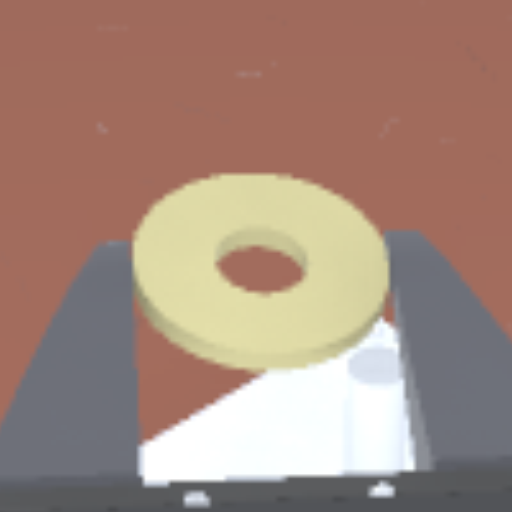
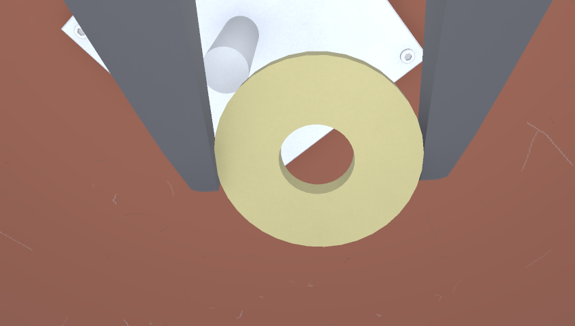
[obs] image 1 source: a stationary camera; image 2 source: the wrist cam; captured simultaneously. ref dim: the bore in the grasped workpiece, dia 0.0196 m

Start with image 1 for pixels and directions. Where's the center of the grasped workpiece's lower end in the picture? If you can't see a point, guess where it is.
(259, 279)
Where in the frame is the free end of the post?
(378, 366)
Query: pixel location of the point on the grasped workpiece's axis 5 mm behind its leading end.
(261, 261)
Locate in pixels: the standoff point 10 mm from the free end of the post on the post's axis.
(379, 329)
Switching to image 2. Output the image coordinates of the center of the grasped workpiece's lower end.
(316, 152)
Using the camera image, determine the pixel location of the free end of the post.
(224, 70)
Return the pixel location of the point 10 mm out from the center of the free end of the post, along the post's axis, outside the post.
(219, 83)
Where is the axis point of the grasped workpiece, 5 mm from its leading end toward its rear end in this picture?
(316, 159)
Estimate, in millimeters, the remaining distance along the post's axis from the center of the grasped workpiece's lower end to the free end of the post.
6.1 mm
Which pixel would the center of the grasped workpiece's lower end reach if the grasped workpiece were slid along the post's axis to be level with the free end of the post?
(315, 141)
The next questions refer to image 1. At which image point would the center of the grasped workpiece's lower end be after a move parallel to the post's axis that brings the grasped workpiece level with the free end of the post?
(259, 301)
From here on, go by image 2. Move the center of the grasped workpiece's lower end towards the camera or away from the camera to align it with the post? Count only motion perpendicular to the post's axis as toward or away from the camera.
Towards
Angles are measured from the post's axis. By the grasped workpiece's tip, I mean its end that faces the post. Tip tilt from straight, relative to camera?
4.2° away from the camera.
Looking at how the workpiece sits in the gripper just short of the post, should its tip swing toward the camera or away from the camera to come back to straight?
Its tip should swing 4.2° toward the camera.
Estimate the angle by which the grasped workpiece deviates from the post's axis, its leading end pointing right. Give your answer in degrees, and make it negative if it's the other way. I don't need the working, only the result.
5.5
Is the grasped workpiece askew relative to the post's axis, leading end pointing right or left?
Right
